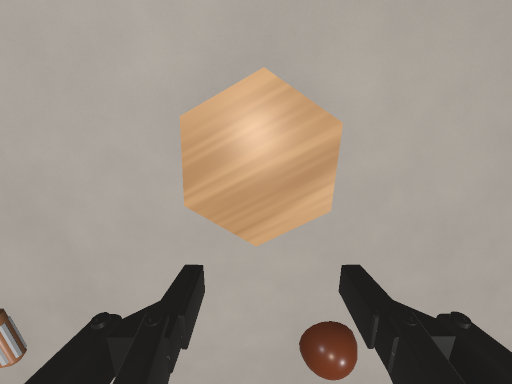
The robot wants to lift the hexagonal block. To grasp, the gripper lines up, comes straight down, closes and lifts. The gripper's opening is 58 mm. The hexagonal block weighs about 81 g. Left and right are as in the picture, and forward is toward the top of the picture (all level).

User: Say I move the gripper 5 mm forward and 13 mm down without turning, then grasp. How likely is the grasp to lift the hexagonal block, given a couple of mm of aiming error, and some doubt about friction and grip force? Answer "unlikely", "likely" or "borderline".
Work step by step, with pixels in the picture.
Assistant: Open fingertips: [209, 253] and [331, 252]
Their height above the table: 37 mm
Way in: clear.
Between the pads: nothing. They close 5 mm short of it.
Answer: unlikely

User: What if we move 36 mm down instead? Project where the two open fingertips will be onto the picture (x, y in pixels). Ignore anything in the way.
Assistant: [217, 238] and [317, 238]

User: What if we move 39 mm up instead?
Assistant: [172, 371] and [392, 371]
